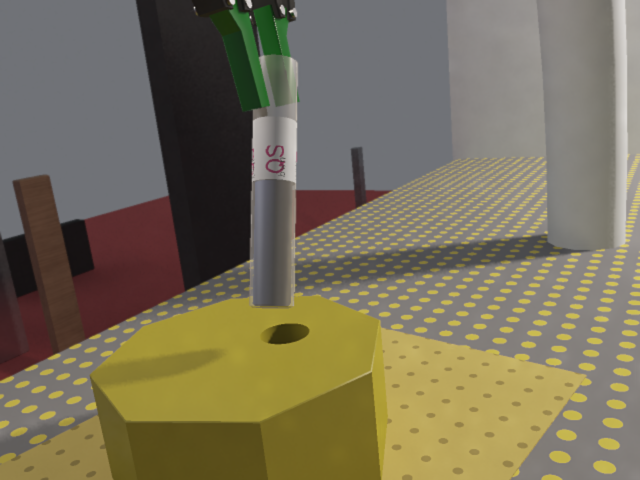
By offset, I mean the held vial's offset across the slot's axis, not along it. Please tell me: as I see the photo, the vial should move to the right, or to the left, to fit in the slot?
To the right

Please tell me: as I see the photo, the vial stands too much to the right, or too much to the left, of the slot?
Too much to the left

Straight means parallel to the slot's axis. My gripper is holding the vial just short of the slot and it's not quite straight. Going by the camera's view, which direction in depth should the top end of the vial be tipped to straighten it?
Toward the camera

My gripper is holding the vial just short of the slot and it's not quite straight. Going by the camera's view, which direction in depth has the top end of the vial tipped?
Away from the camera

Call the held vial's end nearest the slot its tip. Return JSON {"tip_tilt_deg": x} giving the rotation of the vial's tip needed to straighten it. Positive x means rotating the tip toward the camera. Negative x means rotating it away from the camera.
{"tip_tilt_deg": -19}

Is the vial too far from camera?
No

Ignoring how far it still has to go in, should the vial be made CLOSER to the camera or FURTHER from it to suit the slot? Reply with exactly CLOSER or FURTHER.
FURTHER

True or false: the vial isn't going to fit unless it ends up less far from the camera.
False

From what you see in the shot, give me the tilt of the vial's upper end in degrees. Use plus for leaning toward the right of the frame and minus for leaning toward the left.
8°

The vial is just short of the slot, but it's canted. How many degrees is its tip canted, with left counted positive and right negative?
+8°

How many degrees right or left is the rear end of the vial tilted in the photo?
8° right.
